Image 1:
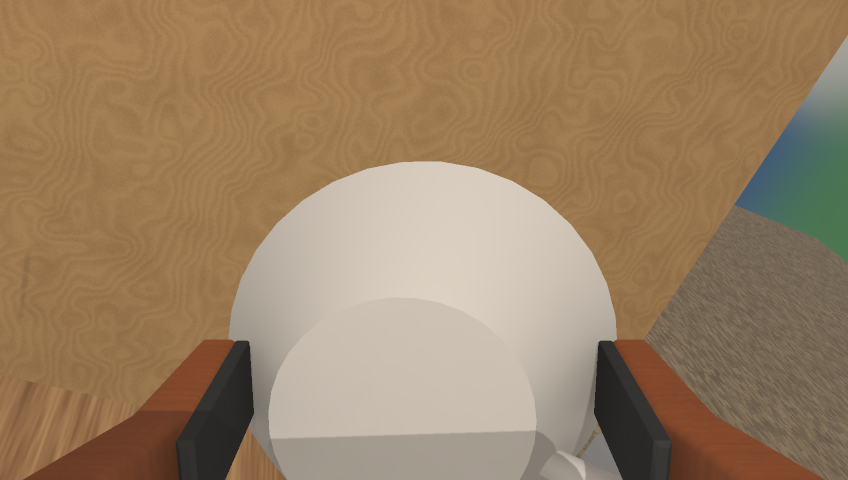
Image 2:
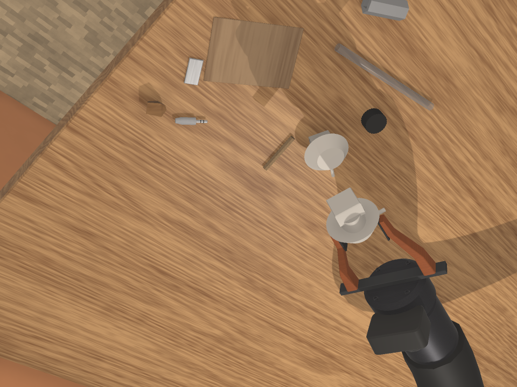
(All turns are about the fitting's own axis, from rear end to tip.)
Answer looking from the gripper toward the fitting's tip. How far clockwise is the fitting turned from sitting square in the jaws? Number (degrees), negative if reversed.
25
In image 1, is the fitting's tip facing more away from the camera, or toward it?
Away
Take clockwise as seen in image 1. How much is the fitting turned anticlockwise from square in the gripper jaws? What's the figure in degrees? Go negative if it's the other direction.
-25
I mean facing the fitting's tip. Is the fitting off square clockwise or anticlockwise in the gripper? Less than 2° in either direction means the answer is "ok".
Anticlockwise
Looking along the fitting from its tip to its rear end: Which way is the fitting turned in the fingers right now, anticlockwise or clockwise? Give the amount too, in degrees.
Anticlockwise, 25°
